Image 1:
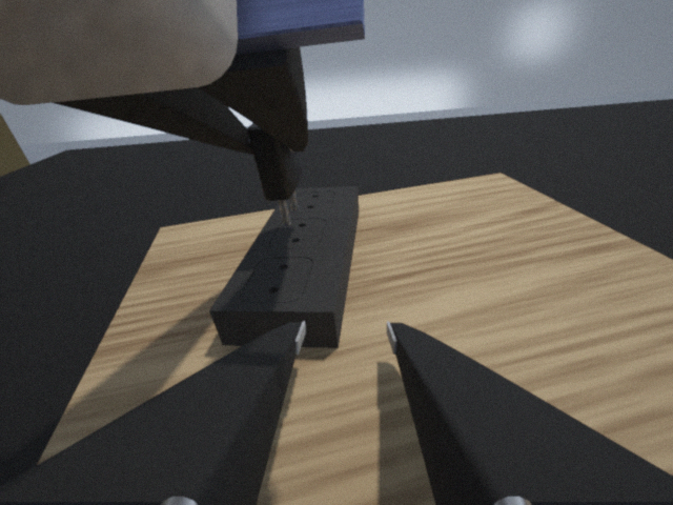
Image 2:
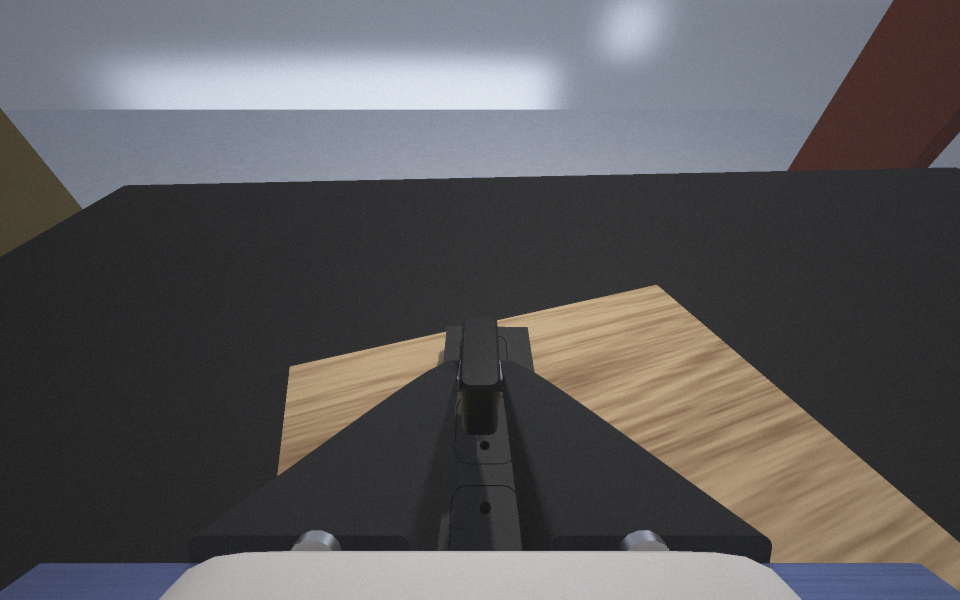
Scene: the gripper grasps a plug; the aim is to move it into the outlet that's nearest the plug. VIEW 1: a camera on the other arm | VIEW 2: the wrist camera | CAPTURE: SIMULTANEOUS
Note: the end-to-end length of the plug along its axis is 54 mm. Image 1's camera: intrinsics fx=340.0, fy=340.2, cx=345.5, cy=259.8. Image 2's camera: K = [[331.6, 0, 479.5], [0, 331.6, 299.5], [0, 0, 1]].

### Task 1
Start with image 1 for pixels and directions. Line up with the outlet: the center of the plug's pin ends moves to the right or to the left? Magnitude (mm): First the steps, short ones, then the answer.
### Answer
Tip at (291, 216), outlet at (298, 232)
Gap along the axis ≈ 11.0 mm
Pushed straight in, it lands at (294, 233)
Its miss has a component of 4.7 px to the left
Scale that way ≈ 1.68 px/mm
Offset = 4.7 / 1.68 = 2.8 mm
Final answer: right, 2.8 mm

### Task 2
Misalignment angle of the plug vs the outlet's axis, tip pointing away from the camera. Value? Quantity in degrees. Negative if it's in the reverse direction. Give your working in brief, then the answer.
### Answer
If it were straight, the plug would be seen about 66° from end-on
It's seen about 65° from end-on
Its tail end leans 66 - 65 = 1° nearer to the camera, so its tip points further from the camera
Final answer: 1

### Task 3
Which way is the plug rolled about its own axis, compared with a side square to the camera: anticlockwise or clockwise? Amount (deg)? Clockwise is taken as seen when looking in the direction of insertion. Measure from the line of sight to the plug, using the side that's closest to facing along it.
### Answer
clockwise, 18°
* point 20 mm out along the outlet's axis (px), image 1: (293, 201)
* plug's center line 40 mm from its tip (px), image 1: (276, 147)
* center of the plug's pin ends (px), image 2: (480, 418)
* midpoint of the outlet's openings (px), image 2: (484, 427)
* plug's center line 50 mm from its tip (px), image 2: (480, 354)
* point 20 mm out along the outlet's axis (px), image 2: (485, 406)
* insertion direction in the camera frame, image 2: [-0.02, 0.75, 0.66]
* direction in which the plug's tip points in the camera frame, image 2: [0.00, 0.74, 0.68]
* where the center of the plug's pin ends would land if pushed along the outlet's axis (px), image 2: (479, 429)

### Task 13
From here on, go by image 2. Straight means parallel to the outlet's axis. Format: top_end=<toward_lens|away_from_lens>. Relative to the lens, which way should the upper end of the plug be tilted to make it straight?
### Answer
top_end=away_from_lens

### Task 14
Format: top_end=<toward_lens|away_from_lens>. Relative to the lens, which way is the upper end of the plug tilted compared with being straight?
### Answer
top_end=toward_lens
